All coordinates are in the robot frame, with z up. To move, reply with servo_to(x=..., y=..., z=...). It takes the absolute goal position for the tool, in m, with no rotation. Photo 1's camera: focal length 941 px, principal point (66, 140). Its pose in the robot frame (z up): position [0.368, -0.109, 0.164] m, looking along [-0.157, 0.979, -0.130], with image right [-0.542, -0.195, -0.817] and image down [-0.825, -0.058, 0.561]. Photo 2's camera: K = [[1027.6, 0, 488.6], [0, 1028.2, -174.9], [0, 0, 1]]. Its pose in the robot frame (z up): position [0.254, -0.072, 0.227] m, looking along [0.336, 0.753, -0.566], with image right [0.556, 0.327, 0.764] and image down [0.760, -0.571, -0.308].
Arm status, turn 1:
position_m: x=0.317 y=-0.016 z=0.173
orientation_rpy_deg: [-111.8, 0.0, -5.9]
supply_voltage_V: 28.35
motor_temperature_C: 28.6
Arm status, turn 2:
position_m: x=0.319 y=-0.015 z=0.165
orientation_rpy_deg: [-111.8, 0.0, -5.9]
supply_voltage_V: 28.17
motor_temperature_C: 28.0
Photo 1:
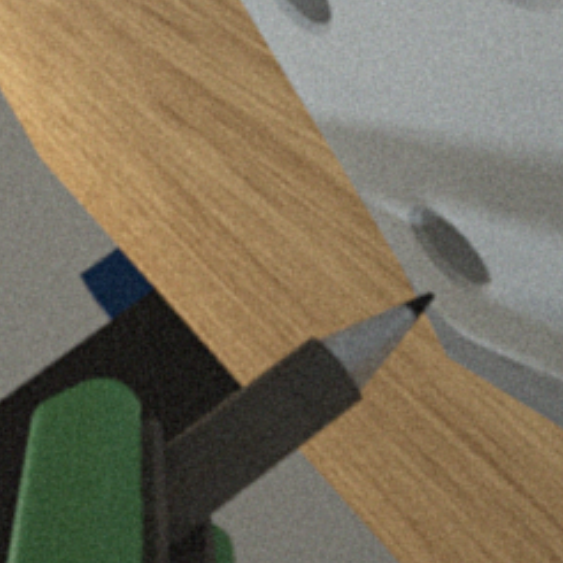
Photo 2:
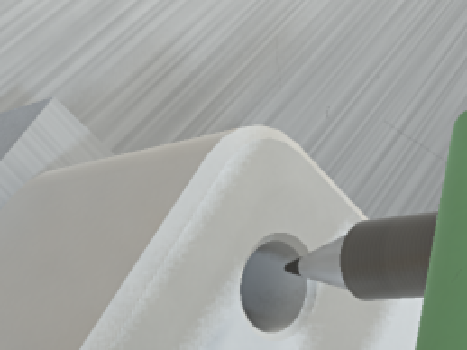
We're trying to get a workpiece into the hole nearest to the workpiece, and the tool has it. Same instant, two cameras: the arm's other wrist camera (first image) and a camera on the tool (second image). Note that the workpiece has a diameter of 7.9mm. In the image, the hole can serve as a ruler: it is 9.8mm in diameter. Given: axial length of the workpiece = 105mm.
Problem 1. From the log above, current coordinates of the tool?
x=0.319 y=-0.015 z=0.165
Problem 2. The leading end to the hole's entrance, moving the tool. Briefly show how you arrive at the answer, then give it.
Now at x=0.319 y=-0.015 z=0.165
Move by x=0.003 y=0.000 z=-0.004
x: 0.319 + 0.003 = 0.322
y: -0.015 + 0.000 = -0.015
z: 0.165 - 0.004 = 0.161
Answer: servo_to(x=0.322, y=-0.015, z=0.161)
